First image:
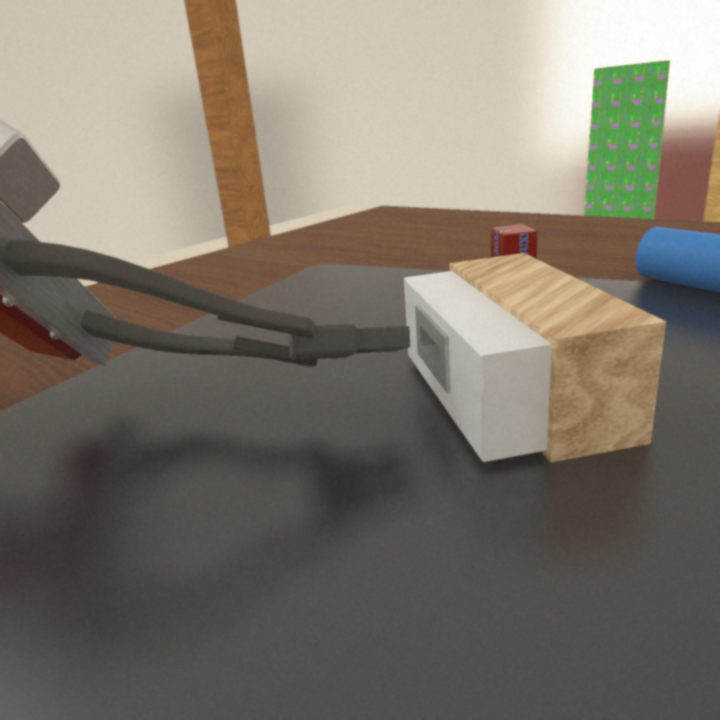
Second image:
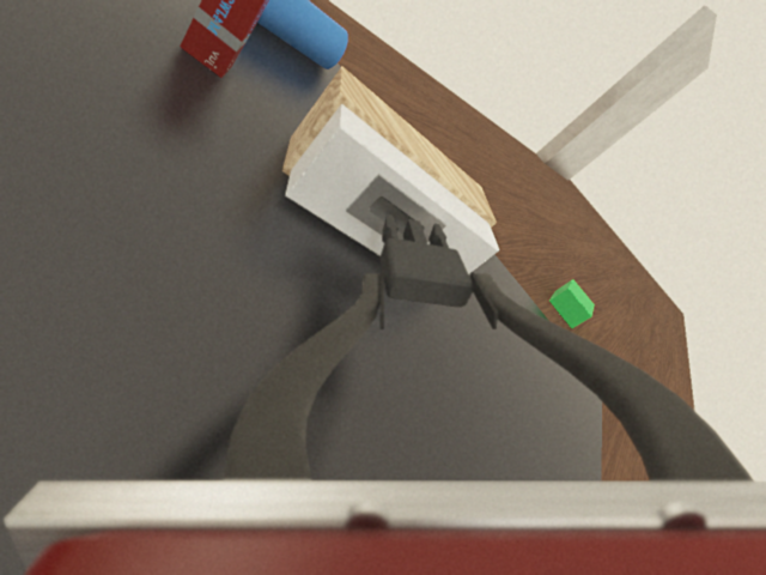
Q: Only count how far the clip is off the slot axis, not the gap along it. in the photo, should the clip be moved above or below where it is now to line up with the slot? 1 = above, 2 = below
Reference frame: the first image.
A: 2

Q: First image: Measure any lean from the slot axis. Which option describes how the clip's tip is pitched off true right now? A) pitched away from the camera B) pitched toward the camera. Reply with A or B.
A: A

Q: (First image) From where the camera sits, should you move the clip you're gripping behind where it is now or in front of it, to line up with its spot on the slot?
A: Behind

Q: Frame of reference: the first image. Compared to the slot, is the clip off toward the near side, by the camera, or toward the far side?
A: Toward the near side, 3.7 mm.

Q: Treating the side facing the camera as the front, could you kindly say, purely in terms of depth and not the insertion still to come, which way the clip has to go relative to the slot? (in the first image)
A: Toward the back

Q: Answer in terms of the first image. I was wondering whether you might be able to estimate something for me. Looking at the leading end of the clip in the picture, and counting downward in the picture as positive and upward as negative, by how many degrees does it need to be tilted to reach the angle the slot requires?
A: -6°

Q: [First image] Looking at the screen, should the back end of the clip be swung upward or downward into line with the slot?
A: downward
